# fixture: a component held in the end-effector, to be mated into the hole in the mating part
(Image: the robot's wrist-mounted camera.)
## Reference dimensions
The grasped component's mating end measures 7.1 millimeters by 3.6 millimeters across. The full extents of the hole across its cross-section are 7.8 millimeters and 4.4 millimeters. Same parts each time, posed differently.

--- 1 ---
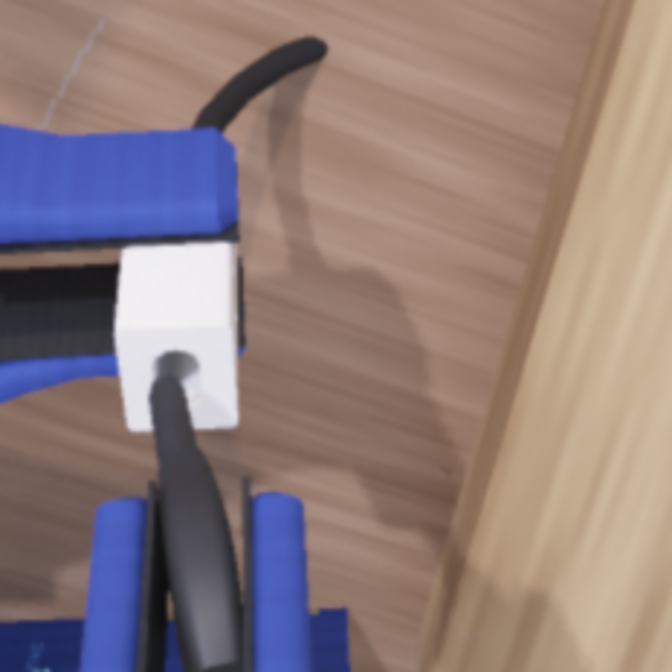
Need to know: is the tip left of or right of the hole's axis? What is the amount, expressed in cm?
0.1 cm left
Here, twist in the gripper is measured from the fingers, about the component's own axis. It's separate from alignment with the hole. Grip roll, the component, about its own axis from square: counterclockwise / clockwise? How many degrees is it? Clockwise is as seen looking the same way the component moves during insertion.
0.1 degrees clockwise
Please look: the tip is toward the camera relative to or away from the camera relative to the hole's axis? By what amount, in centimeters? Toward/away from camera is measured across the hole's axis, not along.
0.1 cm toward
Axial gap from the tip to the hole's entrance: 0.3 cm

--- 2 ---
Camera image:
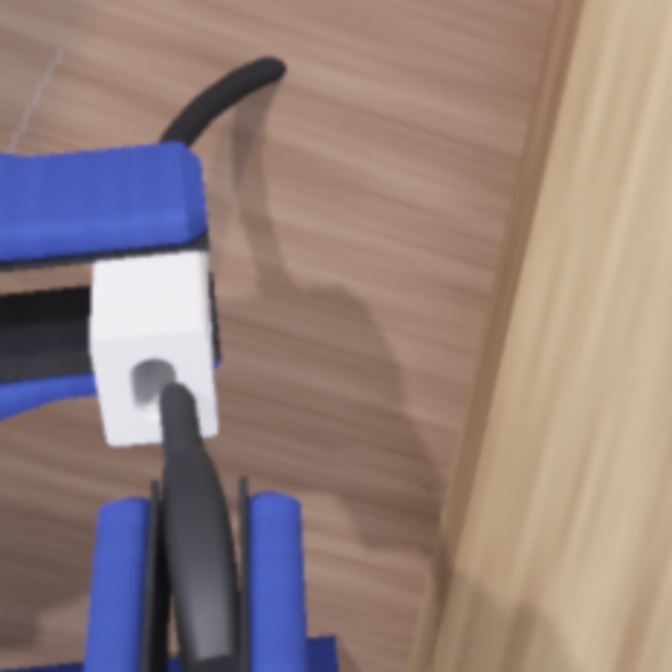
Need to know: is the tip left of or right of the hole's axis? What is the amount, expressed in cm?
0.2 cm right
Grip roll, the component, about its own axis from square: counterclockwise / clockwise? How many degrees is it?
0.1 degrees counterclockwise
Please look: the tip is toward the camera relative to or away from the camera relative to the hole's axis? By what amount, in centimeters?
0.1 cm toward
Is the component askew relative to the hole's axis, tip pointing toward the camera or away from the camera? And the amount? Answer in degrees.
0.6 degrees away
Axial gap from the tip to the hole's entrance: 0.2 cm

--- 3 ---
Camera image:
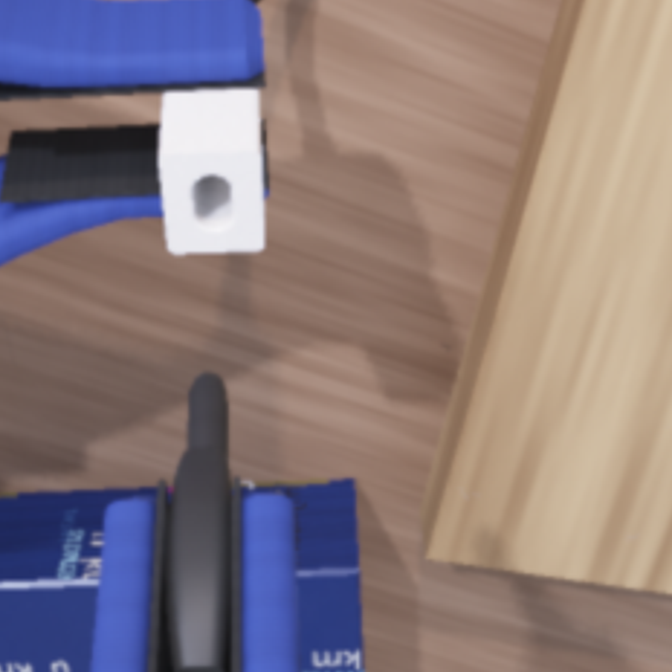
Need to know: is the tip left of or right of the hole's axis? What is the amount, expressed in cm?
0.0 cm
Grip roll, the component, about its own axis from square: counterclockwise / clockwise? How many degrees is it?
0.0 degrees
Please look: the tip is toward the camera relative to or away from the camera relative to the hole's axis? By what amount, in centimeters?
0.0 cm
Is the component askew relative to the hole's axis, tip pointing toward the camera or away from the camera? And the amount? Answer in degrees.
0.0 degrees
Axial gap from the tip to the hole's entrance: 2.8 cm

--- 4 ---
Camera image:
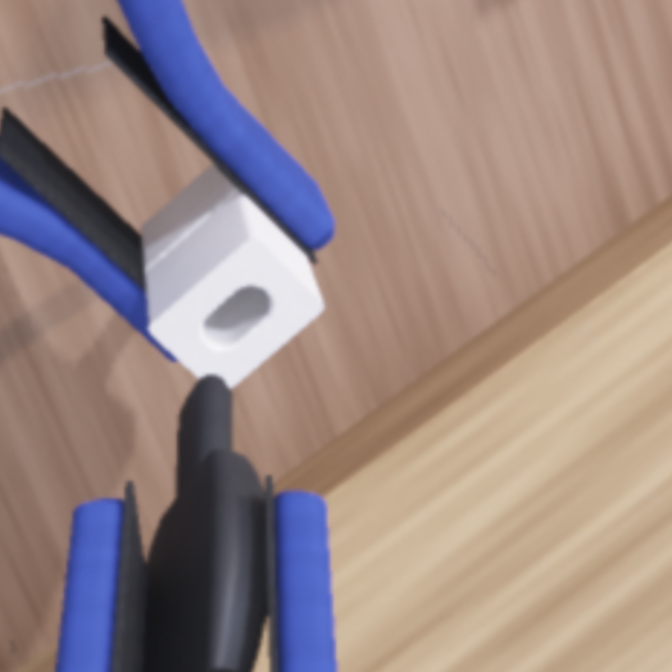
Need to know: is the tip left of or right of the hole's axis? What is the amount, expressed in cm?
0.4 cm left
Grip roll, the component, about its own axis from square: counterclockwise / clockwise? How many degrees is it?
29.3 degrees clockwise
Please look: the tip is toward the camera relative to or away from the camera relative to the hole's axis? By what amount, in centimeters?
0.3 cm away
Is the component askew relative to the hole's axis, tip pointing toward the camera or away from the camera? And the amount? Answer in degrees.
17.6 degrees toward
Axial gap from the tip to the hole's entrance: 0.7 cm
